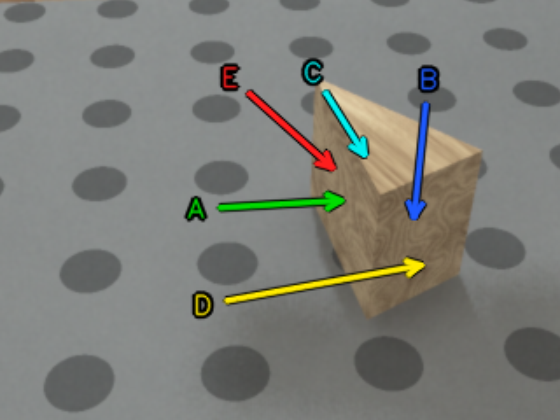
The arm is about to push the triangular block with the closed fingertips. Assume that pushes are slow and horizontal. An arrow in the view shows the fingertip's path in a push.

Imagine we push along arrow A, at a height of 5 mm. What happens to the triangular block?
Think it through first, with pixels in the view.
The push goes from (220, 207) to (341, 200).
In the view, it goes mostly right.
The center of mass is at (382, 201). Projected to the push's height, it's at (377, 246).
The push's line passes above the center of mass.
Pushing right, above the center of mass, turns it clockwise.
Answer: It slides, and turns clockwise by about 50° (seen from above).
